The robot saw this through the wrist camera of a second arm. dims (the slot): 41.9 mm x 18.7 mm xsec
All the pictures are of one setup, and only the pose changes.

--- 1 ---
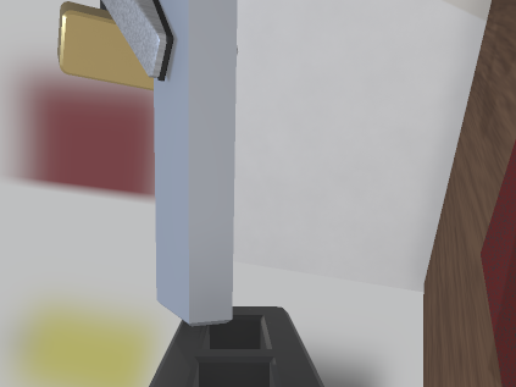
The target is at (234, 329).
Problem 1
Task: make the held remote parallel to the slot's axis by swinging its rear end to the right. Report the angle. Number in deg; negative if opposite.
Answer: -1

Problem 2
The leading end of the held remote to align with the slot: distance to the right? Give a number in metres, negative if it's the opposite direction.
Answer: +0.015

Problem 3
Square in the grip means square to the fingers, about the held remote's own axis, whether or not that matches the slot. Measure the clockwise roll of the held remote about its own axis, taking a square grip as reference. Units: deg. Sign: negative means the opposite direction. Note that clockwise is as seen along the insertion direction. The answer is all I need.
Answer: 0

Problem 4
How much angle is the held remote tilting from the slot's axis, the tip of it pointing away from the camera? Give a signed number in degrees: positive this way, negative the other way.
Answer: +1

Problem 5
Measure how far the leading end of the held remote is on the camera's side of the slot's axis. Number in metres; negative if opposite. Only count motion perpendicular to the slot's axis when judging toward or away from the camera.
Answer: -0.019
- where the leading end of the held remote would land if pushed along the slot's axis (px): (191, 317)
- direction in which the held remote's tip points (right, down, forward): [-0.02, 0.98, 0.19]

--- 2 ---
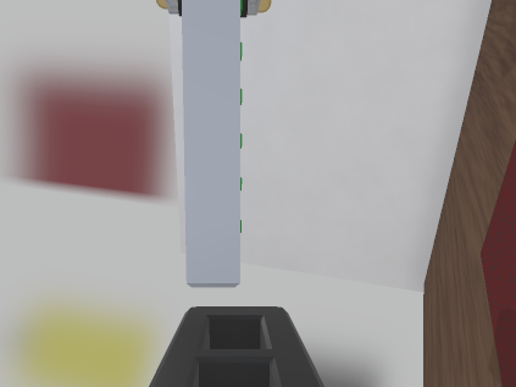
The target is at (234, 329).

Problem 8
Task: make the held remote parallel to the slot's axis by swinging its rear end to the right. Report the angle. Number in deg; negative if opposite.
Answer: 0

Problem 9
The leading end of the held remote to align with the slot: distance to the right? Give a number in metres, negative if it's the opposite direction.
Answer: +0.007

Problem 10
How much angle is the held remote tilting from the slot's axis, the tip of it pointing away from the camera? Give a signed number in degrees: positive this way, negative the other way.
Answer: 0

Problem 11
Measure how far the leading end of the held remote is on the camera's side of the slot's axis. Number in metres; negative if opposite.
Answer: -0.001
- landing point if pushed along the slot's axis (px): (214, 329)
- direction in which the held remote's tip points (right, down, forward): [0.00, 0.99, 0.17]

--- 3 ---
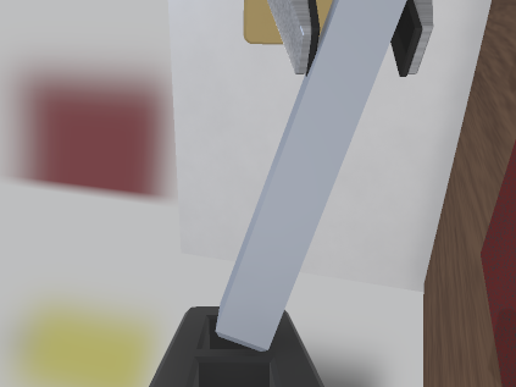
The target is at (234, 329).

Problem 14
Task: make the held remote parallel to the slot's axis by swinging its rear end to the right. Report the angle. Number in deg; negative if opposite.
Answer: -20

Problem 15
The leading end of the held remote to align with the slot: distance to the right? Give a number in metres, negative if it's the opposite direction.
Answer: -0.002

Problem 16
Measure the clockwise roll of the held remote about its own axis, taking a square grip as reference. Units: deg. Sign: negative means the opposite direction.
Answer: 0

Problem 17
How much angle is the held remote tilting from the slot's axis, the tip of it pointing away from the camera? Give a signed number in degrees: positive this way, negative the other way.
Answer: 0

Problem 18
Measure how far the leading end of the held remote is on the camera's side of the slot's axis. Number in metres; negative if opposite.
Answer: +0.008
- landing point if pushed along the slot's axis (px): (239, 336)
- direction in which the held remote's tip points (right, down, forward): [-0.35, 0.92, 0.17]

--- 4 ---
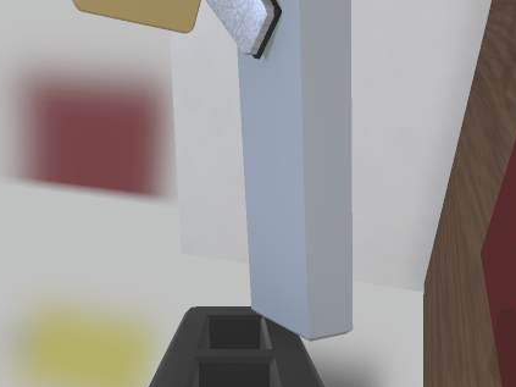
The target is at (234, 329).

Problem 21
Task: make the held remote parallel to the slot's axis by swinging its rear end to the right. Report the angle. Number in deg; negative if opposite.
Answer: +3

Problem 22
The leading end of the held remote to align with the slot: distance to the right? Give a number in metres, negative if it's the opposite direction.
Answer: -0.020

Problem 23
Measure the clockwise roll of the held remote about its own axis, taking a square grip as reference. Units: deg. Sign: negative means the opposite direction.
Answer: +7

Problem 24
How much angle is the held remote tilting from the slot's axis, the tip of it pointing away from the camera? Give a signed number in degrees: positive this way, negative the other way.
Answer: +4

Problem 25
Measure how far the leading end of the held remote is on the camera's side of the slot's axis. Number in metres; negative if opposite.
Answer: -0.001
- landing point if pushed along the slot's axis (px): (297, 329)
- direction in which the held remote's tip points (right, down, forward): [0.06, 0.97, 0.24]

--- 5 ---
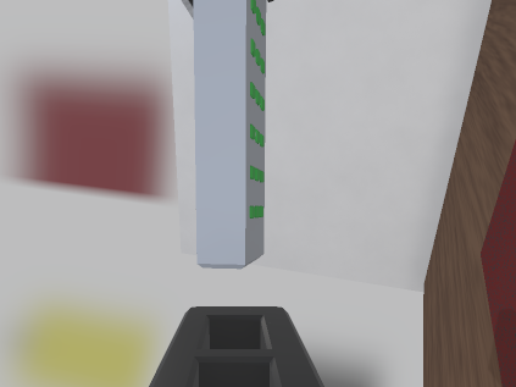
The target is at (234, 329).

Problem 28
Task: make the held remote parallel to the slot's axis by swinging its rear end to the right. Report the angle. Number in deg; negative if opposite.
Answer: 0

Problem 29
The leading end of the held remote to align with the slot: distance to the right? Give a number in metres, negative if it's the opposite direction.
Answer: 0.000

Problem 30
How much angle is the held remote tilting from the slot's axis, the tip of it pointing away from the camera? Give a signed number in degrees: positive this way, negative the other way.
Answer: 0

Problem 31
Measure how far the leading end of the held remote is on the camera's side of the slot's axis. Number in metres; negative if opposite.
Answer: -0.012
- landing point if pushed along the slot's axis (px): (233, 321)
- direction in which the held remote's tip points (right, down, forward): [0.00, 0.99, 0.17]
